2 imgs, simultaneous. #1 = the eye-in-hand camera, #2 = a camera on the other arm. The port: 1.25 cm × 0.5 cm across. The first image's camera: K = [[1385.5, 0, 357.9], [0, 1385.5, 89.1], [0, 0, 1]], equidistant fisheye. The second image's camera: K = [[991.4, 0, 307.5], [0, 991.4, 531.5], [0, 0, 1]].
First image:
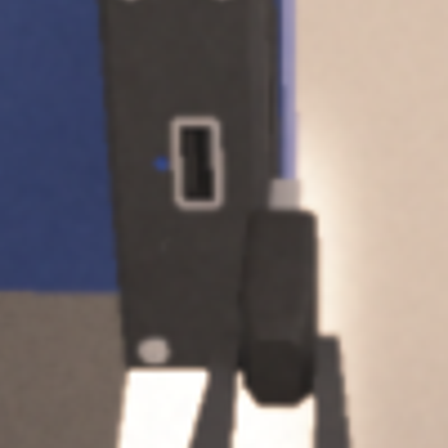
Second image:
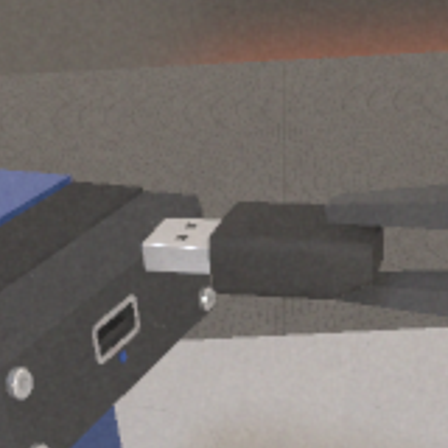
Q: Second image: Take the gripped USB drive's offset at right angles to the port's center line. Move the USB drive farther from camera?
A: Yes
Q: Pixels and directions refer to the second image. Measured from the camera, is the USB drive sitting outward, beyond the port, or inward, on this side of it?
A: Inward
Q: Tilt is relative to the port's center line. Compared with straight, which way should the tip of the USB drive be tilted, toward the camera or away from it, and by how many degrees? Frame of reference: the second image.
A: Away from the camera, 7°
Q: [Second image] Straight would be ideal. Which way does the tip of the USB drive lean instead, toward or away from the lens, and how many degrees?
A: Toward the lens, 7°
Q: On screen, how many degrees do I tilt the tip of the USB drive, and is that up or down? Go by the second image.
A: 4°, up
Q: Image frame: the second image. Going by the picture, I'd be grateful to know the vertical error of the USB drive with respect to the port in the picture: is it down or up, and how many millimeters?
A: Up, 14.6 mm
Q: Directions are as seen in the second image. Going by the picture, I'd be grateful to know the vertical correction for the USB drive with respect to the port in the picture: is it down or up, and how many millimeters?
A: Down, 14.6 mm
